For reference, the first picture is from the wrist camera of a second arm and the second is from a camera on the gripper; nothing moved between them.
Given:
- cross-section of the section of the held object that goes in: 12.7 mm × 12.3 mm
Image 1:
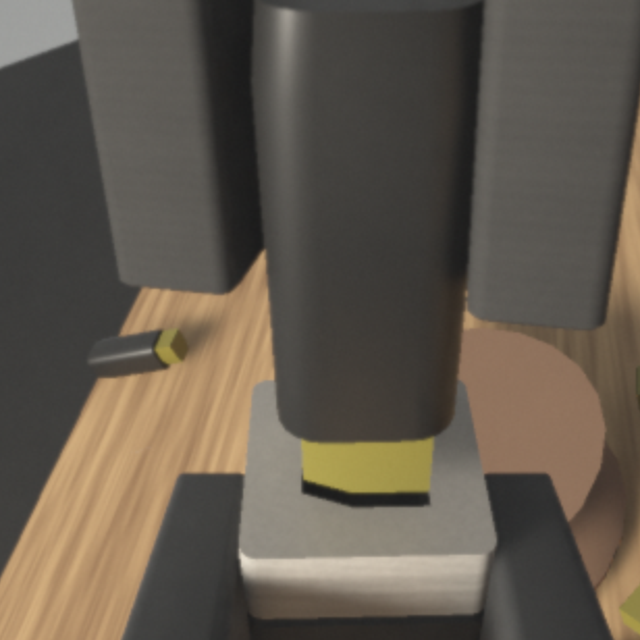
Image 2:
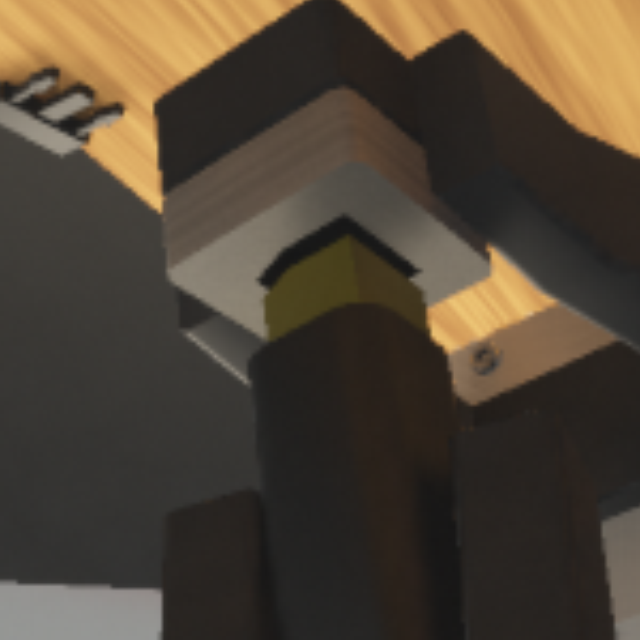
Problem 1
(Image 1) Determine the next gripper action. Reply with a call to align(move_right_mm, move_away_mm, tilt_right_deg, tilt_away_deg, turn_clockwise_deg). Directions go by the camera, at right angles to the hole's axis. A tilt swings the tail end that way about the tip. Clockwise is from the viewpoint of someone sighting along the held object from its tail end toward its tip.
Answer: align(0.0, 0.3, 0, 0, 0)
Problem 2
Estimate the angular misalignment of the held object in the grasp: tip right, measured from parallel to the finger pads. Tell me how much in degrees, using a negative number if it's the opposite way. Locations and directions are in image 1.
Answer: -2.3
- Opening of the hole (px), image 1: (363, 457)
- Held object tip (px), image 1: (363, 446)
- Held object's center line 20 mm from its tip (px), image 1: (365, 290)
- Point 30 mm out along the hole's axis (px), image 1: (367, 211)
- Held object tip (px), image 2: (337, 288)
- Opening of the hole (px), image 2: (333, 271)
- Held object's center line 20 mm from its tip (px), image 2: (362, 456)
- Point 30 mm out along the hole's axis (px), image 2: (373, 529)
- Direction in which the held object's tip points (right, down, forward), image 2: [-0.11, -0.92, 0.38]
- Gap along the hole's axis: 2.0 mm
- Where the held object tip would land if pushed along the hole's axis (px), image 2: (335, 273)
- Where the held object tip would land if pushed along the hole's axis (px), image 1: (363, 459)
